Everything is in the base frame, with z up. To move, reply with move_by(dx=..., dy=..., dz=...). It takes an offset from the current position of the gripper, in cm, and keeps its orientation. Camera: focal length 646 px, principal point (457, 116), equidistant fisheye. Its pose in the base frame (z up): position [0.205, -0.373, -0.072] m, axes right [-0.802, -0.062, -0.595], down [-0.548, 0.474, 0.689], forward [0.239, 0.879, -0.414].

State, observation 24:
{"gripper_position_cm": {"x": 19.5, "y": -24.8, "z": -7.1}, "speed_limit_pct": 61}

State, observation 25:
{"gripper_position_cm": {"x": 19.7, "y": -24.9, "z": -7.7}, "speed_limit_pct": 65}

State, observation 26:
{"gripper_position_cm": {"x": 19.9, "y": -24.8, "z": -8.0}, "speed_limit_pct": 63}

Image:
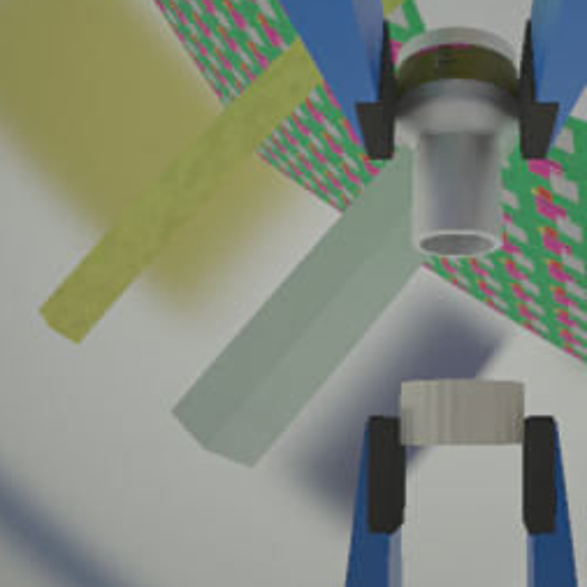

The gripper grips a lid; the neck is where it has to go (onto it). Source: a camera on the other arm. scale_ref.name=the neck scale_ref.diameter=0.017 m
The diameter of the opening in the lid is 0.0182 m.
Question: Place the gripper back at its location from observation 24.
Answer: move_by(dx=-0.4, dy=0.0, dz=0.9)
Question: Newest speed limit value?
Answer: 63%
